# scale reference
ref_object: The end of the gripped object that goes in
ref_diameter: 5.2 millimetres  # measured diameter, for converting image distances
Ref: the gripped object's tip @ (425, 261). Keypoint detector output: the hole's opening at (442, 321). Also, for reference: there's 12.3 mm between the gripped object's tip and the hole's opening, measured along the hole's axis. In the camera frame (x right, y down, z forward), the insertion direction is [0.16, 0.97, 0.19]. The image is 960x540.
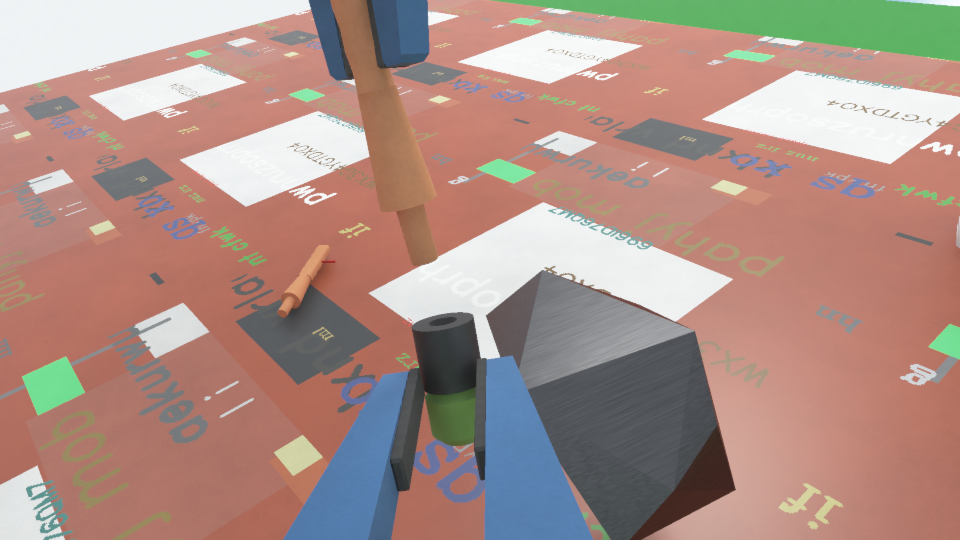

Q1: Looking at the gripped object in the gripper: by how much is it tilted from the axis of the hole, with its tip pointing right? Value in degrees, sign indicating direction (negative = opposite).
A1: 5
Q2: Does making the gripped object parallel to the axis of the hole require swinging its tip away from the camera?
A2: No
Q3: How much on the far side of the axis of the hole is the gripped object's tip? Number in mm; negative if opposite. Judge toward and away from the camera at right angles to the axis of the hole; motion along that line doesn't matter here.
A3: -0.7
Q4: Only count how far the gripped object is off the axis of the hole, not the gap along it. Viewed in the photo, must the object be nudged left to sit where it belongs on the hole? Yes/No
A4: No
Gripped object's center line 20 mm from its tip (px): (395, 157)
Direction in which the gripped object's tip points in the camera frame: [0.24, 0.92, 0.31]
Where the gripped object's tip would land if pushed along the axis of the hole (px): (436, 323)
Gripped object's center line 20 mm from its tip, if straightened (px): (405, 154)
